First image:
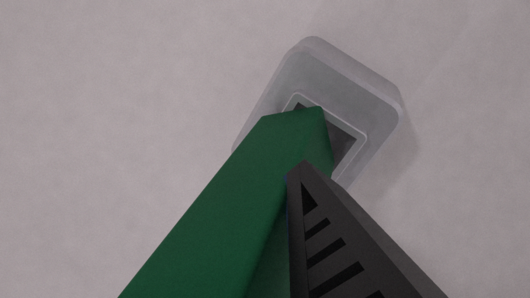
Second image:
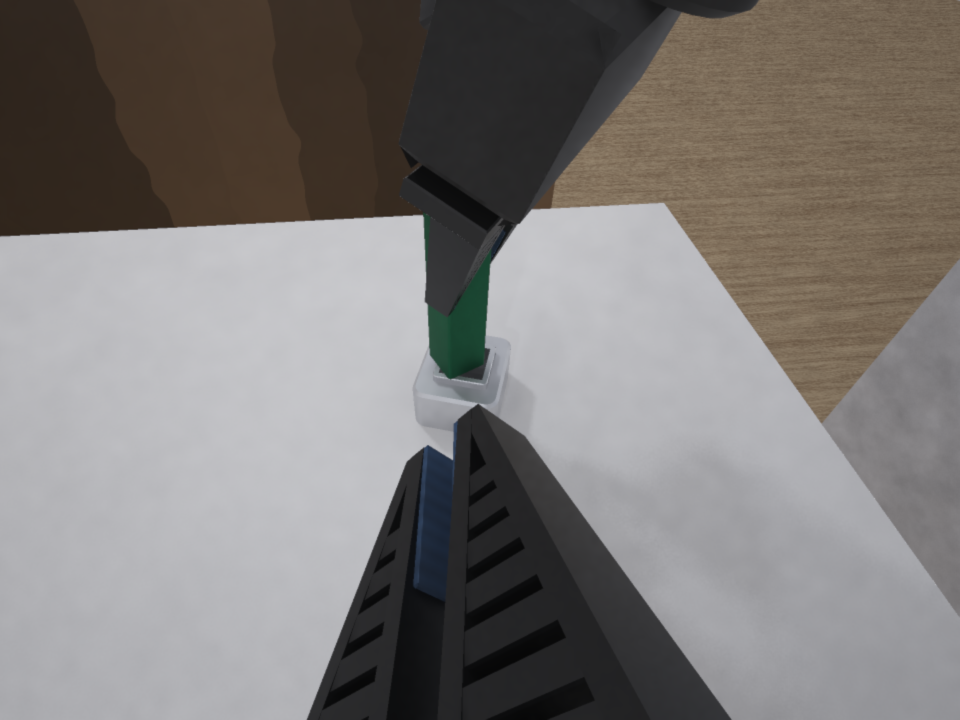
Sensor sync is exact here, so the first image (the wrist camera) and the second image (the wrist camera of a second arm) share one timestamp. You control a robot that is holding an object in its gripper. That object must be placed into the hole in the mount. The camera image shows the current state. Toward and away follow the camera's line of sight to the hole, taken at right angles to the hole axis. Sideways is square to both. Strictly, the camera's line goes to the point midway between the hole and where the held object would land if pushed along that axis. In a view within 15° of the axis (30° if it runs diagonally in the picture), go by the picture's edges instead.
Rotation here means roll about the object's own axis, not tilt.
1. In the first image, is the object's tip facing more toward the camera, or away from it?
away
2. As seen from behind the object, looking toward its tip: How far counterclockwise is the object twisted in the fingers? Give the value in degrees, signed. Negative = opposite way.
-30.4
